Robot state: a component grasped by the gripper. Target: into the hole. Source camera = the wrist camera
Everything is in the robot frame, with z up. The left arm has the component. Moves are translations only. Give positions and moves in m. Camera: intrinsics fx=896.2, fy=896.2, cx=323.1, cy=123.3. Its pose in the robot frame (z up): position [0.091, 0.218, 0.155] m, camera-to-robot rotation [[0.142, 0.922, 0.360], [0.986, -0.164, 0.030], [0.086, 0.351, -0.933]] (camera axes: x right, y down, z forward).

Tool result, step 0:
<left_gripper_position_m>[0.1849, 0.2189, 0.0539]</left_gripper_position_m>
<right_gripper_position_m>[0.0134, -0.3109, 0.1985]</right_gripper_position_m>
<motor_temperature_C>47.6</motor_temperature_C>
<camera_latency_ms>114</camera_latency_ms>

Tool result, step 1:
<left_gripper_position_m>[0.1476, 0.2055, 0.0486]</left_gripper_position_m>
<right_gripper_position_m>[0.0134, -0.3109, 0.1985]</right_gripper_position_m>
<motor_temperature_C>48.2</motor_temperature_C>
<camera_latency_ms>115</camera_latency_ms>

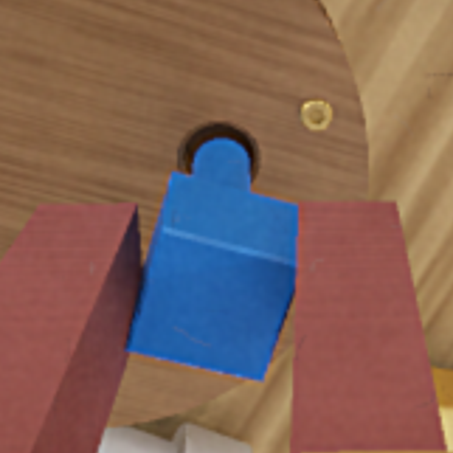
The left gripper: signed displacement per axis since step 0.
[-0.0373, -0.0134, -0.0053]
